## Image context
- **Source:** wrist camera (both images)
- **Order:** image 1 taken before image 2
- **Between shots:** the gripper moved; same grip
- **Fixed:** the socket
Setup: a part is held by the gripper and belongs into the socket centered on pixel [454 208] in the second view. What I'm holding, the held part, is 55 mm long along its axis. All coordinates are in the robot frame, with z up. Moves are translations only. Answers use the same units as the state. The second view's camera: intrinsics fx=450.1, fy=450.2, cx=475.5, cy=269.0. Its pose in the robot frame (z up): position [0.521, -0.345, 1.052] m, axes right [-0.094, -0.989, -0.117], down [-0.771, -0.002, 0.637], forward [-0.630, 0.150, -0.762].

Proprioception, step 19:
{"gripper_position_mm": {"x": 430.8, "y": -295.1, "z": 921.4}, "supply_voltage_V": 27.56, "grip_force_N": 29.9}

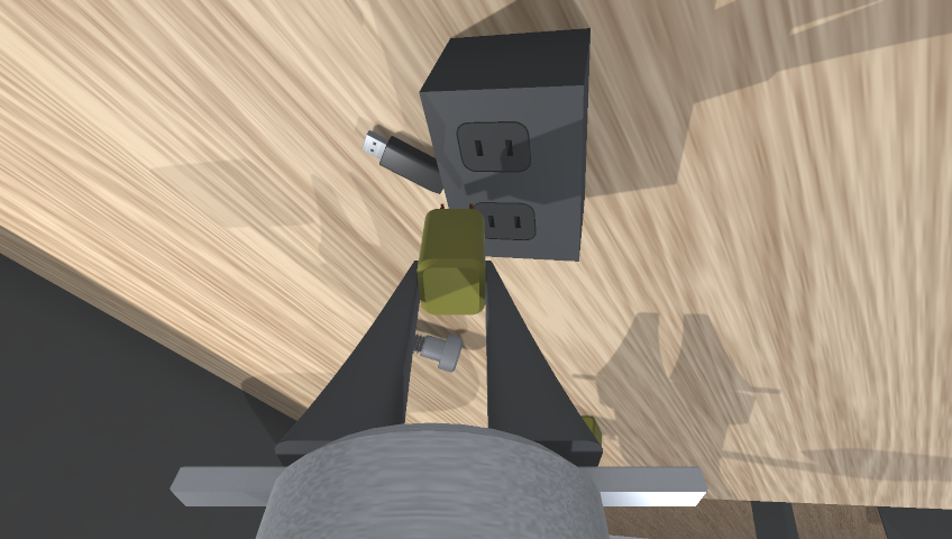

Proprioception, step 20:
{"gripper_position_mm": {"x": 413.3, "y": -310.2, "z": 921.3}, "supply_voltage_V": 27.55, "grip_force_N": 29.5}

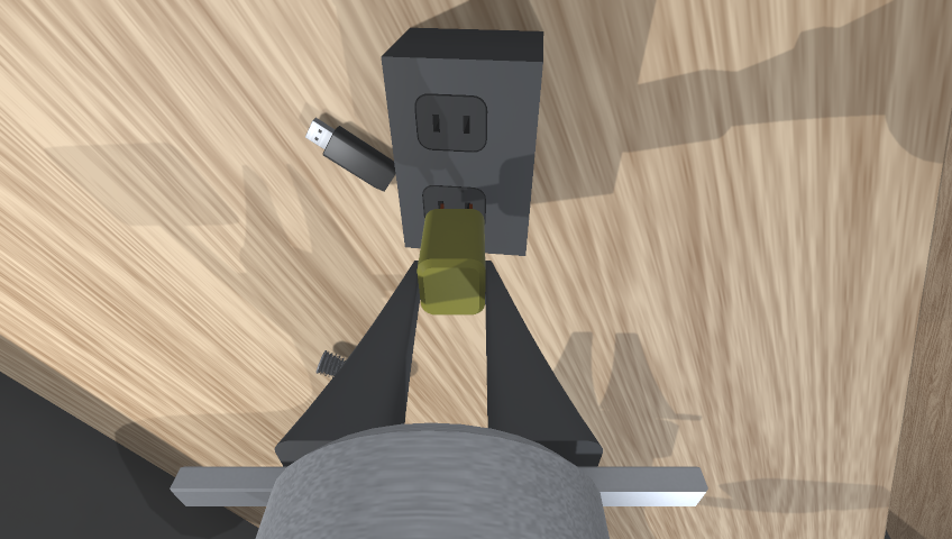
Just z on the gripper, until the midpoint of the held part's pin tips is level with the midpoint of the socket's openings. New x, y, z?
{"x": 413.3, "y": -310.2, "z": 913.5}
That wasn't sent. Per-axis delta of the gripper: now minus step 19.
{"x": -17.5, "y": -15.1, "z": -0.1}
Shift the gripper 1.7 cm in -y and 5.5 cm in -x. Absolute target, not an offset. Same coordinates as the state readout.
{"x": 358.3, "y": -327.2, "z": 921.3}
